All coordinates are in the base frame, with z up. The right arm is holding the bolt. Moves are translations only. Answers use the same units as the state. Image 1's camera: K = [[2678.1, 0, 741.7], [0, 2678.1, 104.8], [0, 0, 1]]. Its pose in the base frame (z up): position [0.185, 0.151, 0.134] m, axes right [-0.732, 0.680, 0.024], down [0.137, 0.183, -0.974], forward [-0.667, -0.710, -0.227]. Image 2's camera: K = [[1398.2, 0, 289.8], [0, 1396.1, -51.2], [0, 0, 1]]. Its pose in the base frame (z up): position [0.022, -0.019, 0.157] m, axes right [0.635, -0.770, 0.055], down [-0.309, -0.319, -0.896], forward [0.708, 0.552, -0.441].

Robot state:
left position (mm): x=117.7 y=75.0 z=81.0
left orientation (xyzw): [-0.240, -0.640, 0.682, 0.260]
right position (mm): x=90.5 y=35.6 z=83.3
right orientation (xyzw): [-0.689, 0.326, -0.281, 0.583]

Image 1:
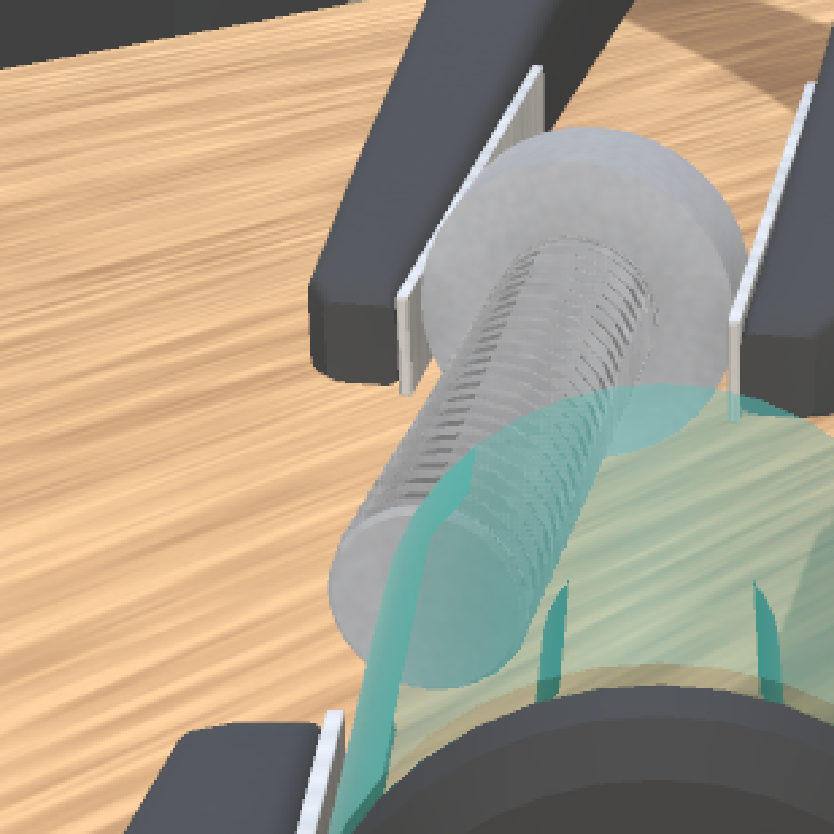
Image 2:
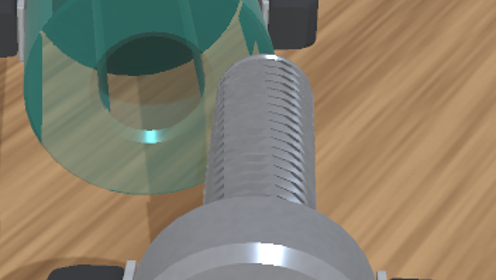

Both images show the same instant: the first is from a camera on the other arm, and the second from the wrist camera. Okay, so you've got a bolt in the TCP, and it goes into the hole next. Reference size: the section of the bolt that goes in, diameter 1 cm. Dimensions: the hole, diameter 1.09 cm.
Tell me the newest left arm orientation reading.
[-0.240, -0.640, 0.682, 0.260]

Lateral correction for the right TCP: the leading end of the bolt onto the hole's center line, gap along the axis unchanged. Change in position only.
x=-8.3 y=7.3 z=-0.3
